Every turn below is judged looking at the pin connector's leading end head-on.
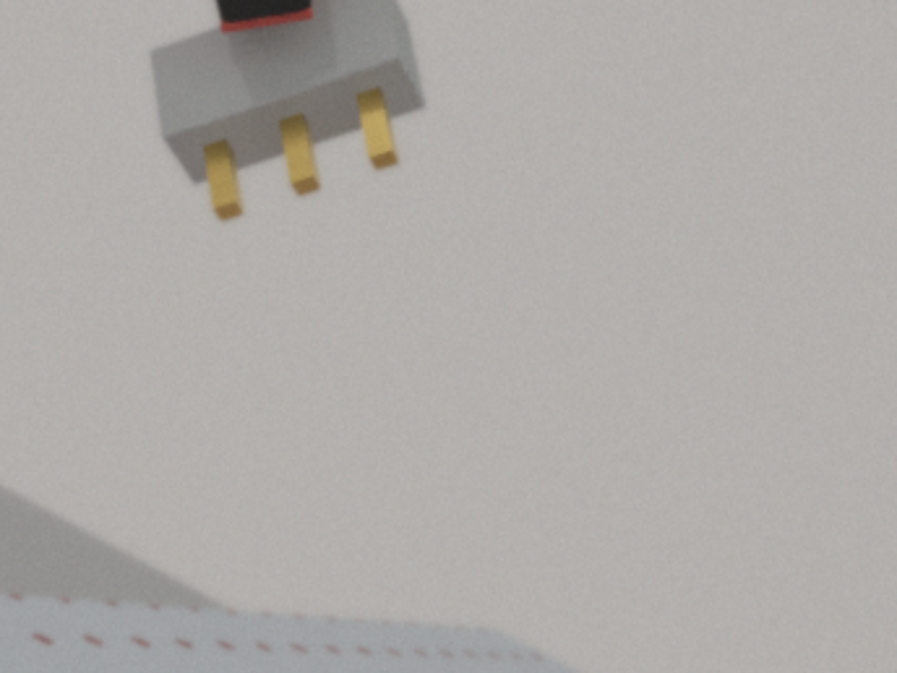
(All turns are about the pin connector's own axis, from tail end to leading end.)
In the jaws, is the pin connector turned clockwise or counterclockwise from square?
Counterclockwise
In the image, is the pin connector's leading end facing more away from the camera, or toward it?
Toward
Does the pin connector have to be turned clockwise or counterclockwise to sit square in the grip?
Clockwise
